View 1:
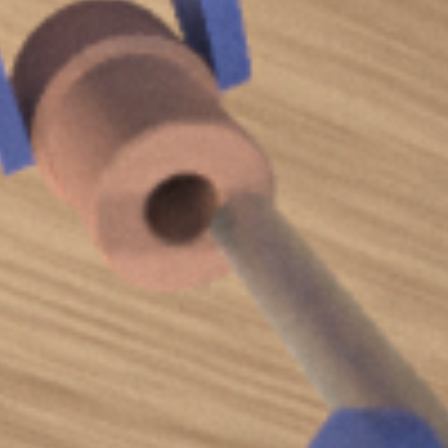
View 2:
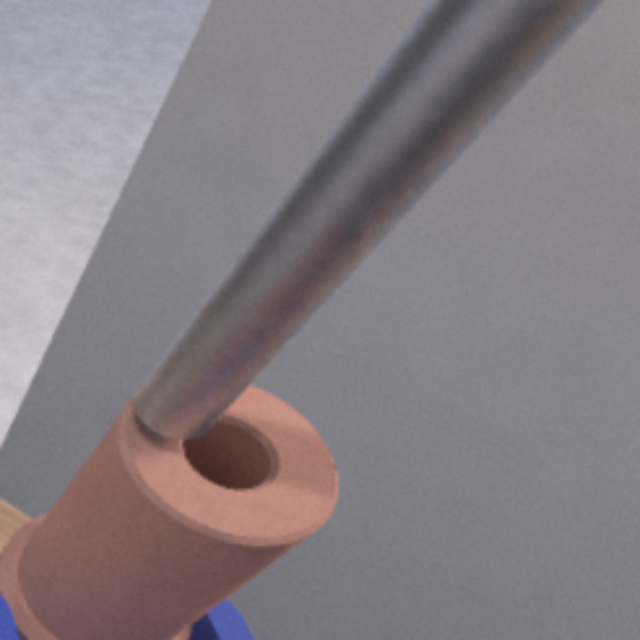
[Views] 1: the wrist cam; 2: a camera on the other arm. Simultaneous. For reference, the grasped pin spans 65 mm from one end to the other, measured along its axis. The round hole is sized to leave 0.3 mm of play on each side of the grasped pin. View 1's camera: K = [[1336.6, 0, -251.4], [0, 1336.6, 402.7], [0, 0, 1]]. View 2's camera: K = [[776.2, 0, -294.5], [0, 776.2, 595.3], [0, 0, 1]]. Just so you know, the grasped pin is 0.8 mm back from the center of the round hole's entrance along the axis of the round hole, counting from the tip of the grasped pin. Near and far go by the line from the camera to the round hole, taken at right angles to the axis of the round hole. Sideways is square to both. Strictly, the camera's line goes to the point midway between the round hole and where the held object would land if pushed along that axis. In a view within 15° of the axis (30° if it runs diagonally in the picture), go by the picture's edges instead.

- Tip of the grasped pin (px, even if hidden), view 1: (242, 222)
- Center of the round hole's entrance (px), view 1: (183, 209)
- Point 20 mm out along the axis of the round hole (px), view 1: (257, 312)
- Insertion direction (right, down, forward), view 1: [0.02, -0.49, 0.87]
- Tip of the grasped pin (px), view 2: (169, 414)
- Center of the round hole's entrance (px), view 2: (229, 451)
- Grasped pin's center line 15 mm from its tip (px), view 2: (318, 234)
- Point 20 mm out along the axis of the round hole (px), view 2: (478, 196)
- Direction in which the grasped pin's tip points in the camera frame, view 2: [-0.02, 0.45, 0.89]
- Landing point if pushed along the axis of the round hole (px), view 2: (162, 421)
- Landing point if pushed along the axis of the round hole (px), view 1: (239, 219)

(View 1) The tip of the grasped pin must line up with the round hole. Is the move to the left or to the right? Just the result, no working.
Left
